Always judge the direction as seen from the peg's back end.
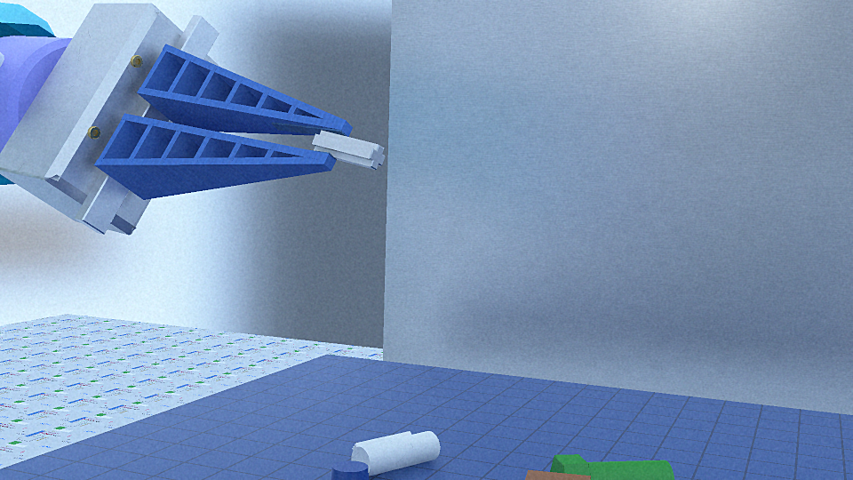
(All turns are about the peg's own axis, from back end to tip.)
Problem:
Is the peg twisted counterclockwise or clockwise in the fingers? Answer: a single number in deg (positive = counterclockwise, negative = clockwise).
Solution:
-12.8
